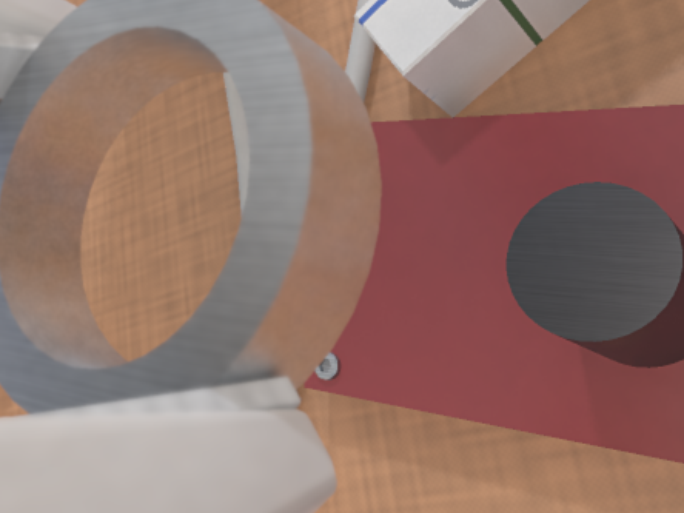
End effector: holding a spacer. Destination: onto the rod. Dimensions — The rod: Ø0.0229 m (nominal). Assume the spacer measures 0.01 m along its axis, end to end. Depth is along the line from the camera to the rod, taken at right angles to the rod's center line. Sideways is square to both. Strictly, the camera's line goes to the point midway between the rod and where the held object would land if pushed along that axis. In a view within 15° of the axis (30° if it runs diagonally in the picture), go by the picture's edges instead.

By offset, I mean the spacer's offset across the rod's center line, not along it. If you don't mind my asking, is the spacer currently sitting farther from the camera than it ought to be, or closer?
farther

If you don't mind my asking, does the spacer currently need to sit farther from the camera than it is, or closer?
closer

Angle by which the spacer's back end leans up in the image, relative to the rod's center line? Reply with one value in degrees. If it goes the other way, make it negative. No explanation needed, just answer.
-1

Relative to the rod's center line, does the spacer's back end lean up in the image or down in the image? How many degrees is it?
1° down

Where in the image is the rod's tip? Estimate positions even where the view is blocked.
(588, 260)

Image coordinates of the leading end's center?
(188, 220)

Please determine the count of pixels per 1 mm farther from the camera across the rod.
7.4

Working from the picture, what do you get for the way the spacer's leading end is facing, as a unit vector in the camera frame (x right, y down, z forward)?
[0.63, 0.21, 0.75]

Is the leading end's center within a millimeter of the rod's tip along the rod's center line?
no

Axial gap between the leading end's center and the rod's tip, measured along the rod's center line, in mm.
70.4 mm

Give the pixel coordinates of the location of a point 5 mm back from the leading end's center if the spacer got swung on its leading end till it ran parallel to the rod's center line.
(148, 205)

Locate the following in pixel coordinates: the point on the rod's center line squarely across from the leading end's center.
(335, 71)

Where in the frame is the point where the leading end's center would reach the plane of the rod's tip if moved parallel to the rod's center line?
(492, 335)

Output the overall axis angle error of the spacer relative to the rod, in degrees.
2
